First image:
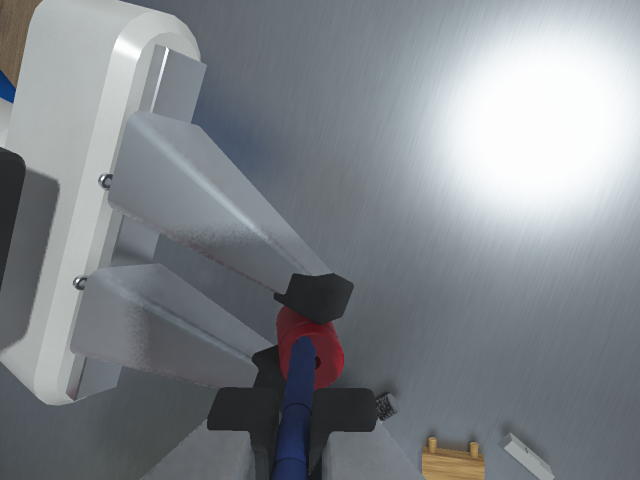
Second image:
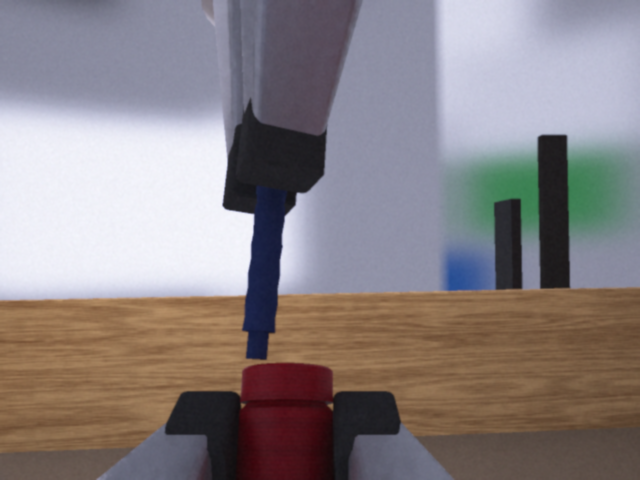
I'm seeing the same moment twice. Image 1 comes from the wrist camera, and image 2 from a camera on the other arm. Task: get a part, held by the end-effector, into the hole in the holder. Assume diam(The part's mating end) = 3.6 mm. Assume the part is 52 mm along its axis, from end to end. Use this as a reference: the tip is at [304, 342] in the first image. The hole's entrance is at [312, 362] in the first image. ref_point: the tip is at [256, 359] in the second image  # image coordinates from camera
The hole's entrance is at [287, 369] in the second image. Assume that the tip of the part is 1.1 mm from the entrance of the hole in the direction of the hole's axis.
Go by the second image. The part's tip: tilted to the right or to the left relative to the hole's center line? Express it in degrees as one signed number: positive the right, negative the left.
-3

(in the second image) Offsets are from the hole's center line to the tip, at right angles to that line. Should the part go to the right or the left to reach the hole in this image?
The right

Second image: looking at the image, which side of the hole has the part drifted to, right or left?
left

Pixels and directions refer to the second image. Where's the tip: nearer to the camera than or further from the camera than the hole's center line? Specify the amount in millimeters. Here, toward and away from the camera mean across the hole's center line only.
3 mm nearer

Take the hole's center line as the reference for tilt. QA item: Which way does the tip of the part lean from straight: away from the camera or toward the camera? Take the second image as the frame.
The tip leans 8° away from the camera.

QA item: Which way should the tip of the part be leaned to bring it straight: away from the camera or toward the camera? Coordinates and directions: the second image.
The tip should be leaned 8° toward the camera.
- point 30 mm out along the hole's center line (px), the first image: [331, 448]
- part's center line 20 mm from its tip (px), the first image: [299, 392]
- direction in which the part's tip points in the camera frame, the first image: [0.02, -0.27, 0.96]
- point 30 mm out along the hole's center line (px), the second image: [291, 215]
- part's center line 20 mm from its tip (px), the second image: [266, 244]
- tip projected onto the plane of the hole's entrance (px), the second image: [255, 366]
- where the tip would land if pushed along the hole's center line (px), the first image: [304, 340]
